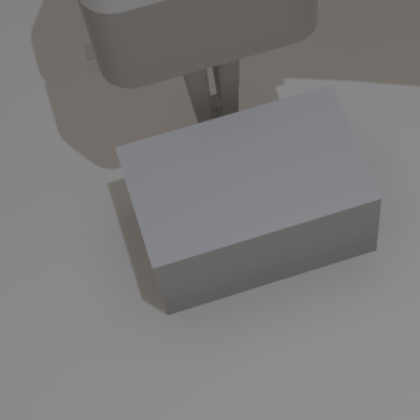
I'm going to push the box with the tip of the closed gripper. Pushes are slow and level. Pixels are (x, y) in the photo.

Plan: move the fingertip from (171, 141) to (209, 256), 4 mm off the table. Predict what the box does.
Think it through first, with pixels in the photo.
In the photo, it goes mostly down.
The center of mass is at (249, 200). Projected to the push's height, it's at (252, 222).
The push's line passes left of the center of mass.
Pushing down, left of the center of mass, turns it counterclockwise.
Answer: It slides, and turns counterclockwise by about 35° (seen from above).
